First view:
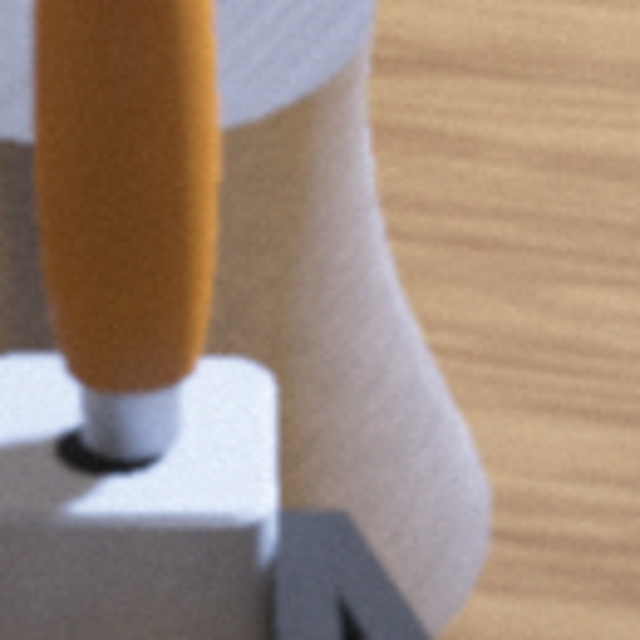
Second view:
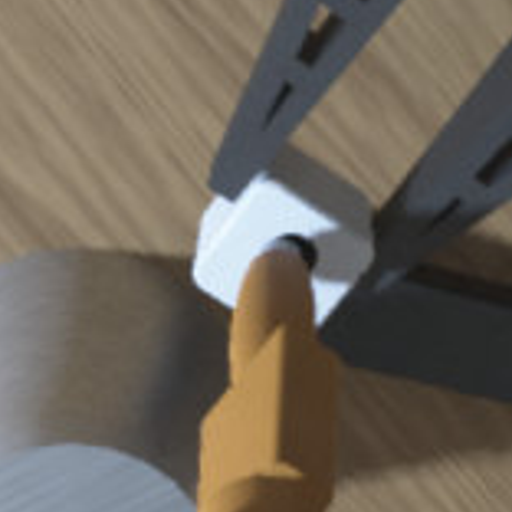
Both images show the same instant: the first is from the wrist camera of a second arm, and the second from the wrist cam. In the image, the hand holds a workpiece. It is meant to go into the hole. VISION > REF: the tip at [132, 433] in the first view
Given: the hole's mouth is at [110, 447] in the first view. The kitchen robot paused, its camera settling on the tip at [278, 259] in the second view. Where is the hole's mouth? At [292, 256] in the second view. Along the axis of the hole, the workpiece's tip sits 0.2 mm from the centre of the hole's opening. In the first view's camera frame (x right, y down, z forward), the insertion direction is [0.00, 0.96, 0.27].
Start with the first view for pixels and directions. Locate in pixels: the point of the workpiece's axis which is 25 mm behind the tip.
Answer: [123, 31]
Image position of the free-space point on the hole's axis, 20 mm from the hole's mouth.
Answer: [101, 129]
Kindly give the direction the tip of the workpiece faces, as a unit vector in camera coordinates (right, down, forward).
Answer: [0.00, 0.96, 0.27]
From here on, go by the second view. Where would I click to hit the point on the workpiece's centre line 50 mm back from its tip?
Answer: [266, 478]
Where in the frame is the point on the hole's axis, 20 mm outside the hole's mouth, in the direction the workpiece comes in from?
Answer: [289, 330]
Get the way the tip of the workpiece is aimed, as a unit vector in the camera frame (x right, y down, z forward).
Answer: [0.01, -0.34, 0.94]
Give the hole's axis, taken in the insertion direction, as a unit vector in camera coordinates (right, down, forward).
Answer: [0.01, -0.34, 0.94]
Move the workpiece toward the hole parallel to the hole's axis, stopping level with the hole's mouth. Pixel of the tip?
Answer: [278, 258]
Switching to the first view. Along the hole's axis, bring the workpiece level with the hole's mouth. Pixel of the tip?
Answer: [132, 435]
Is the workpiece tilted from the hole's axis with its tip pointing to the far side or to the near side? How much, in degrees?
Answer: 0.0°
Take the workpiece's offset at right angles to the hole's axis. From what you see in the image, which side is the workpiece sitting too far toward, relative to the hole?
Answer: The right
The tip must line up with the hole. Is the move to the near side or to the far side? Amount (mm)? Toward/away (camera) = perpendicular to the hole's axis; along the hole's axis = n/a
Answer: near side, 1 mm
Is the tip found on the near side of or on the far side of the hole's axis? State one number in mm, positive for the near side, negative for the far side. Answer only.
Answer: -1
